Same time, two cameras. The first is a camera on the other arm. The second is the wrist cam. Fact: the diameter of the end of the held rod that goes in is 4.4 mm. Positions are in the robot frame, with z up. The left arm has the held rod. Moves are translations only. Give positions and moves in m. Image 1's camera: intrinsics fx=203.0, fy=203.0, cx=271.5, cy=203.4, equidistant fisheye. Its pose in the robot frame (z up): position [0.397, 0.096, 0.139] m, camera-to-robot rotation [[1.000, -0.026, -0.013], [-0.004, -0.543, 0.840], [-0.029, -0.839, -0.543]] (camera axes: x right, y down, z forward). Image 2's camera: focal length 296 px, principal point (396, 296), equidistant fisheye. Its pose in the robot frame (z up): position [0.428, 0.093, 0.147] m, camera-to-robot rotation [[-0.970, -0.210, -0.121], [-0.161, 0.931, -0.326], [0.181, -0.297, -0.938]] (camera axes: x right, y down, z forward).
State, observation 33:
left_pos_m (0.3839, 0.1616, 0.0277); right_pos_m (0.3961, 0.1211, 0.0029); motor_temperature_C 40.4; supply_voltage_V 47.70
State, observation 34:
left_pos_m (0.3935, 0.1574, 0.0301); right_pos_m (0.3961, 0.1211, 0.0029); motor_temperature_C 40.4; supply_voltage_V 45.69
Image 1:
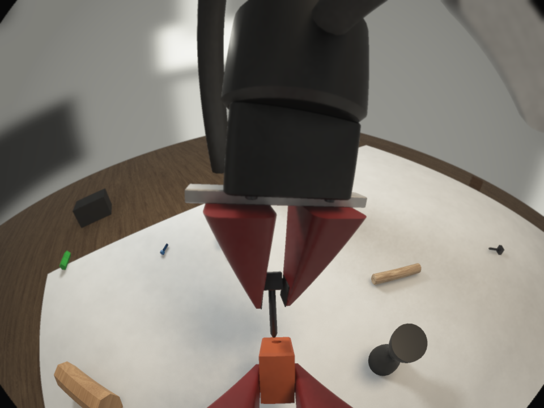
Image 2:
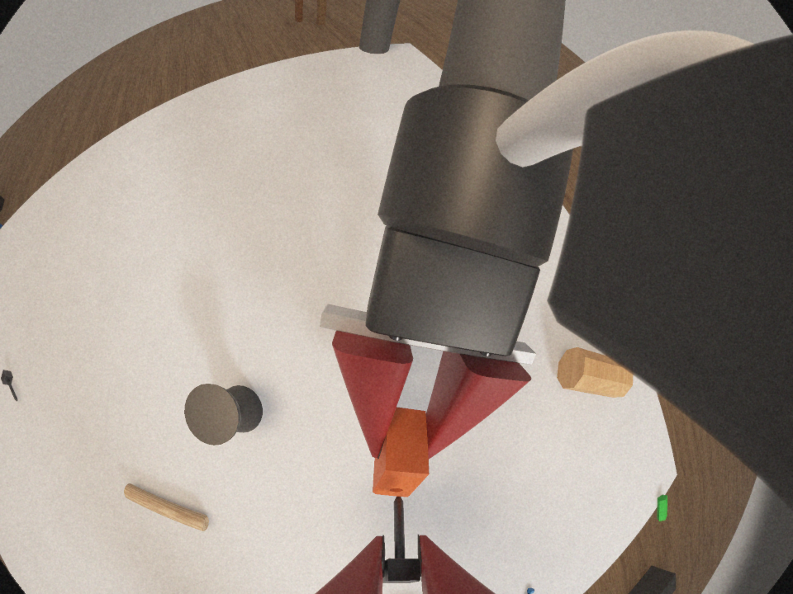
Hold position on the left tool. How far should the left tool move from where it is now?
(0.0000, 0.0000, 0.0000)
